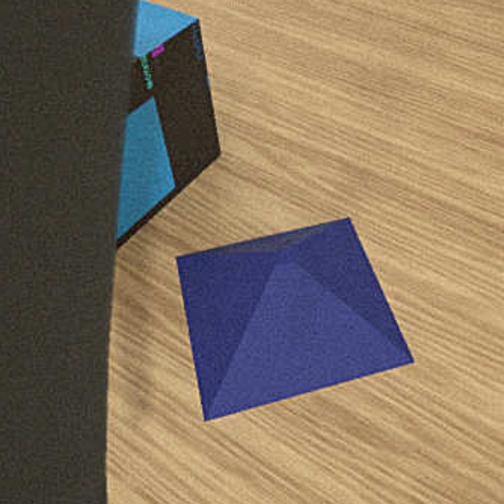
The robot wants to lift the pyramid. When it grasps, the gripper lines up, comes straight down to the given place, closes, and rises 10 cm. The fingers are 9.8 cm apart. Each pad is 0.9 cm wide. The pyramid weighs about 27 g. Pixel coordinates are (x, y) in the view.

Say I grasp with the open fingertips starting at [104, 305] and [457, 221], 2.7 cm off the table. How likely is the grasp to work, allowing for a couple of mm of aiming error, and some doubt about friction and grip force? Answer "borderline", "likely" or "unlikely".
unlikely
